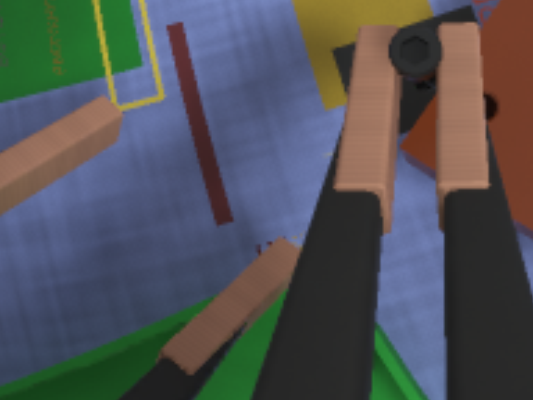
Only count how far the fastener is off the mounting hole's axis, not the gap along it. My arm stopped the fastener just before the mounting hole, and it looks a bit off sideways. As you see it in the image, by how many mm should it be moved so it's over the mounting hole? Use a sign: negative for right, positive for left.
-12.1 mm
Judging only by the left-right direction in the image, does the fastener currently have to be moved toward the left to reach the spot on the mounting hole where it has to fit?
No
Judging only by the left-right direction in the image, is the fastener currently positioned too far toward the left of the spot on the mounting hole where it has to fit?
Yes
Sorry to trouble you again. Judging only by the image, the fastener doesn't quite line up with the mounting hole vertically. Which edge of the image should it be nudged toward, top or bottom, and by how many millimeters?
Bottom, 3.8 mm
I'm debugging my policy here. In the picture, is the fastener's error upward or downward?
Upward
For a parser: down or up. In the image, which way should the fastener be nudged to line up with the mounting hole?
down
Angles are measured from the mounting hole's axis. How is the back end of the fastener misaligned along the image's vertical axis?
Tilted down
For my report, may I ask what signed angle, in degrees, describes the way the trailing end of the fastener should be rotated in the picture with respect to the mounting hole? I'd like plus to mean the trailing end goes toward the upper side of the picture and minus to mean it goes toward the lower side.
+5°
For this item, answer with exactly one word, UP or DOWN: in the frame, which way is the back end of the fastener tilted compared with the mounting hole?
DOWN
